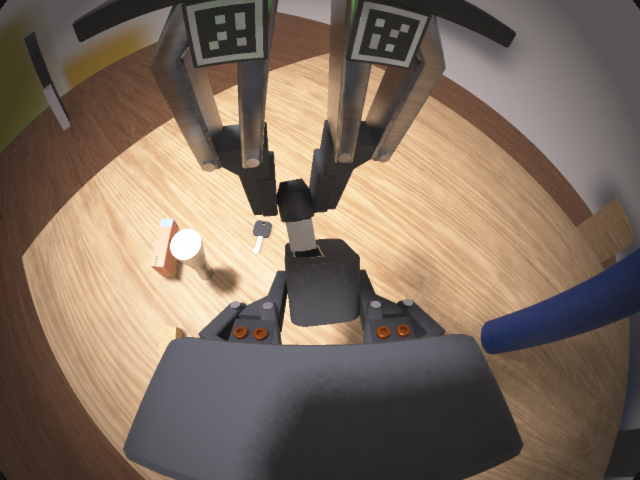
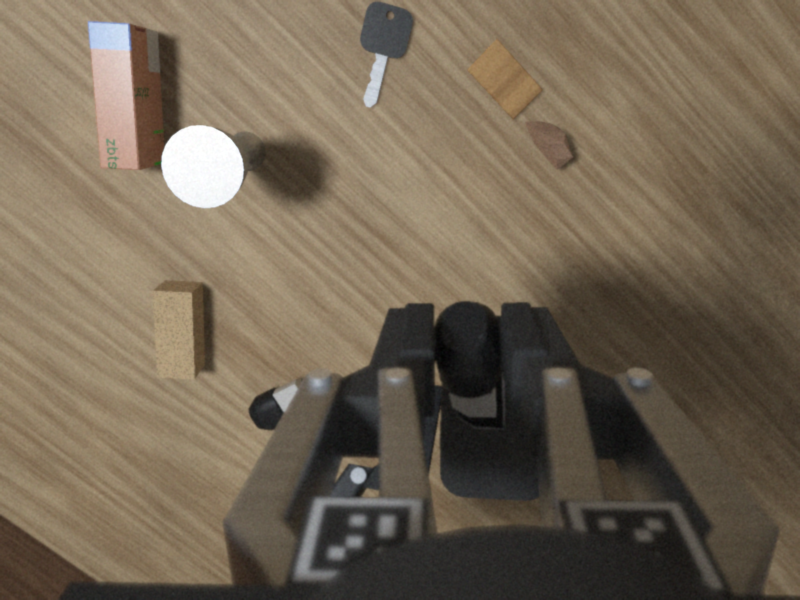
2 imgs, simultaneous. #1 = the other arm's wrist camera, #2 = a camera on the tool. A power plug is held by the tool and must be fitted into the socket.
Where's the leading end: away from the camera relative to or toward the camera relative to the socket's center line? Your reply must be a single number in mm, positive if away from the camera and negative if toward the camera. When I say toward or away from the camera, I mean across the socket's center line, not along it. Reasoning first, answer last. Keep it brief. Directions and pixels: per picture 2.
Picture 2: leading end at (474, 385), socket at (480, 394)
Picture 1: leading end at (302, 245), socket at (307, 251)
Let g be the gap along the axis, d the offset away from picture 2's camera, and s the offset to the right in picture 2
s ≈ -2.0 mm
In picture 2 it looks 2.3 mm out along the axis: 0.43 g + 0.9 d + 0.01 s = 2.3
In picture 1 it looks 3.1 mm out along the axis: 0.96 g + 0.26 d - 0.01 s = 3.1
Solving: g = 2.9 mm, d = 1.2 mm
=> 1.2

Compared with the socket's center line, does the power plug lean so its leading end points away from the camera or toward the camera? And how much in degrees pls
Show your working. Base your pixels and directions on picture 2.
Leading end at (474, 385)
30 mm back along its center line: (465, 331)
If it were straight, that would be at (479, 330)
The difference has a component of 2.0 px toward the camera
At about 3.48 px/mm, that's 2.0 / 3.48 = 0.6 mm
Its back end leans asin(0.6 / 30) = 1° that way, so its leading end points away from the camera
=> Away, 1 degree

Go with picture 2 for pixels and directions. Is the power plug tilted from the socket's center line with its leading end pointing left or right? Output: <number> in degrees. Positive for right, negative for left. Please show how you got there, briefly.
Leading end at (474, 385)
30 mm back along its center line: (465, 331)
If it were straight, that would be at (479, 330)
The difference has a component of 13.8 px left
At about 4.09 px/mm, that's 13.8 / 4.09 = 3.4 mm
Its back end leans asin(3.4 / 30) = 7° that way, so its leading end points right
=> 7

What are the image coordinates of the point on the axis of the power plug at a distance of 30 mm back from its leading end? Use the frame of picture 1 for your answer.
(291, 186)

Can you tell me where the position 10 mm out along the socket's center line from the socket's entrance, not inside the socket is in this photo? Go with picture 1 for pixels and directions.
(305, 232)

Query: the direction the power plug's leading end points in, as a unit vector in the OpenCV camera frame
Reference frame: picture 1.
[0.16, 0.96, 0.24]

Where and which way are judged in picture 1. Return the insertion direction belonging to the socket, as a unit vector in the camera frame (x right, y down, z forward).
[0.05, 0.97, 0.22]

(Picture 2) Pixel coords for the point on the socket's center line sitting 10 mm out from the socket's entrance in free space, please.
(482, 378)

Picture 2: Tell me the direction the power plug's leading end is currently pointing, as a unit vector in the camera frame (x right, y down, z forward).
[0.17, 0.55, 0.82]

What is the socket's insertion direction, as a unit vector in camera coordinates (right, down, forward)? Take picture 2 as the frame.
[0.05, 0.56, 0.83]

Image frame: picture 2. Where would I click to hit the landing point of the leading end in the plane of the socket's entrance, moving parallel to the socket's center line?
(473, 389)

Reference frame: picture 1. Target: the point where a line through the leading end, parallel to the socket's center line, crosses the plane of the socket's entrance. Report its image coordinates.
(303, 251)
